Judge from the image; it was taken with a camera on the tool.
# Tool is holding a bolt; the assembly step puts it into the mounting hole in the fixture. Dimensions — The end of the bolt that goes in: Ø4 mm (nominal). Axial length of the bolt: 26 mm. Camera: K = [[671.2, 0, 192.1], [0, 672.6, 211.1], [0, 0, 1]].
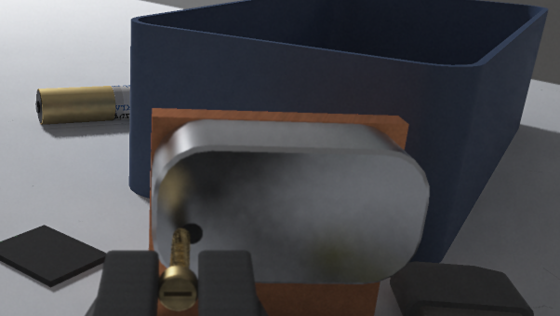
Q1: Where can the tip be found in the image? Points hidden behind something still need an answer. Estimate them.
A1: (181, 236)
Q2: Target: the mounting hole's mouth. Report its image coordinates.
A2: (191, 233)
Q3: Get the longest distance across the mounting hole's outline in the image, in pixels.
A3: 23
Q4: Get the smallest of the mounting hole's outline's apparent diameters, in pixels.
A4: 21
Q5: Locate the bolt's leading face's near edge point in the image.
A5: (180, 227)
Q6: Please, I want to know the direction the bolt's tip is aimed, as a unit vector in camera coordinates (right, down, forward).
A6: [0.01, -0.38, 0.92]
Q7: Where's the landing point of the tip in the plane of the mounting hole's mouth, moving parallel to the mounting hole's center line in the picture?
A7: (180, 230)
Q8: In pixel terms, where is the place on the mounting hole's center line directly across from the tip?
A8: (192, 239)
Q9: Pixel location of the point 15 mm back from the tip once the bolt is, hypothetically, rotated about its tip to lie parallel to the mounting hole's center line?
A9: (185, 268)
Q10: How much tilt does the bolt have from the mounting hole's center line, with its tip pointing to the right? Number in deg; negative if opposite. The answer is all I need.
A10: +4.0
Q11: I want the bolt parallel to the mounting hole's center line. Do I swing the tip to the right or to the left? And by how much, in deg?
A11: 4.0 degrees left
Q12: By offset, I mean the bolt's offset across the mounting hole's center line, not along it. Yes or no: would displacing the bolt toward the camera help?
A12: No
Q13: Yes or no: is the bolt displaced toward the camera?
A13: Yes
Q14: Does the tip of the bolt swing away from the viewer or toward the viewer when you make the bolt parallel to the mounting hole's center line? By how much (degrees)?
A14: 1.7 degrees toward
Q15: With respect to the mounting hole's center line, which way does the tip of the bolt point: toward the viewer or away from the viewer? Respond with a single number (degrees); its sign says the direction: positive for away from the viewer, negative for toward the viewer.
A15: +1.7
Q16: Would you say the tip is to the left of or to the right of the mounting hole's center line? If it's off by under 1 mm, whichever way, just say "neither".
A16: left
